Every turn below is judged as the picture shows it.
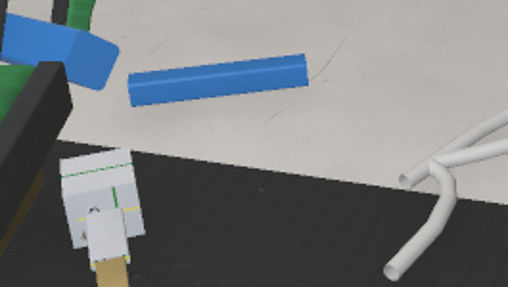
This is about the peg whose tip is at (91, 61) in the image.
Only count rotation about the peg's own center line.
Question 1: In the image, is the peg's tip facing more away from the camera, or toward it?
Toward
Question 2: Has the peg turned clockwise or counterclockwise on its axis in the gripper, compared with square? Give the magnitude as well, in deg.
17° clockwise
